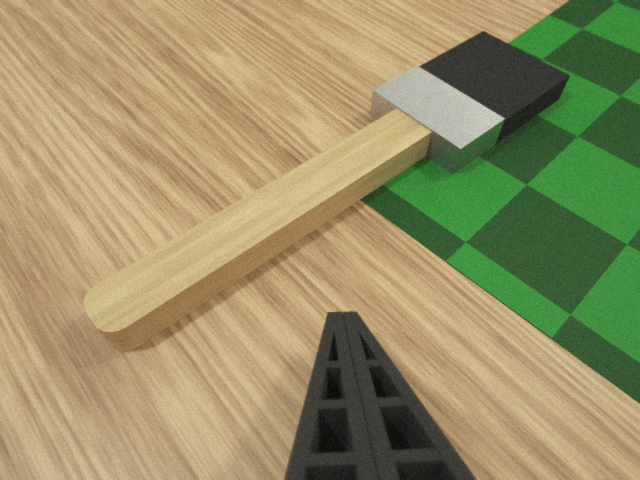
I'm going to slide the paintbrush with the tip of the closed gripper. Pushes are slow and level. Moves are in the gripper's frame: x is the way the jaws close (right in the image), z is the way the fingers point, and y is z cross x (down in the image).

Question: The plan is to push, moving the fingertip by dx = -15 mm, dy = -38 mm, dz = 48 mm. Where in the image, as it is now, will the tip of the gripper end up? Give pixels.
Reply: (285, 175)

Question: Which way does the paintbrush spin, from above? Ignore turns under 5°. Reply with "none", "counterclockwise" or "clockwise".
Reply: clockwise

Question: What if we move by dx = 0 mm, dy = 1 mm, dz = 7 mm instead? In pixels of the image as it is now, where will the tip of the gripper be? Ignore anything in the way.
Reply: (340, 323)
